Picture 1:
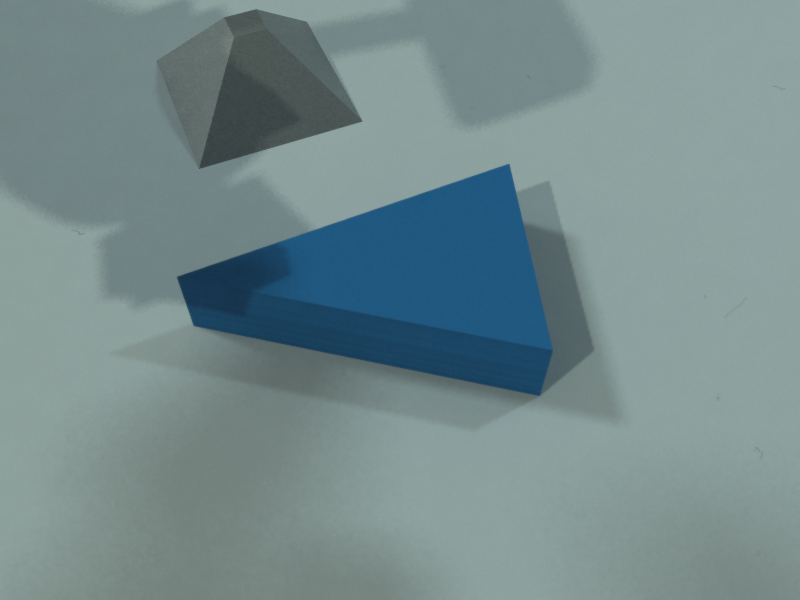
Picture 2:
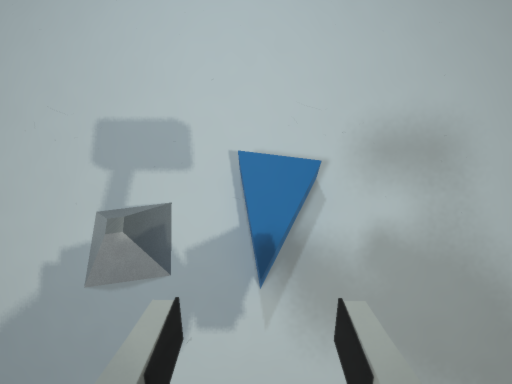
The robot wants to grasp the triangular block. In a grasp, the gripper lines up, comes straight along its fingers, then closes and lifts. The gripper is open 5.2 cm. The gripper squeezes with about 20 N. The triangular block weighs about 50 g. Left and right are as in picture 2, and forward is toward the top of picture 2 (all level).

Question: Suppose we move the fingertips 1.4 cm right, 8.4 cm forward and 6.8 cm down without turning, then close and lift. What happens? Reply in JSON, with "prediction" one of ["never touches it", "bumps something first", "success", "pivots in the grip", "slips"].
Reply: {"prediction": "success"}

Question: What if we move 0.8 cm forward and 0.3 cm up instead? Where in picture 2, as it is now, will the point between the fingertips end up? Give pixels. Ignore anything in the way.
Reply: [258, 291]

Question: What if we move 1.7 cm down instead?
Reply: [258, 324]

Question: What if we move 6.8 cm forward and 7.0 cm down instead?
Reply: [257, 223]

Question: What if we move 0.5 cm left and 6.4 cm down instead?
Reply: [249, 336]

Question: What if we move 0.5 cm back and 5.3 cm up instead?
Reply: [258, 307]

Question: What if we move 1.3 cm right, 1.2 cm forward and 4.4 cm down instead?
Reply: [284, 304]

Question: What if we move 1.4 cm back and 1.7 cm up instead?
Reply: [258, 368]
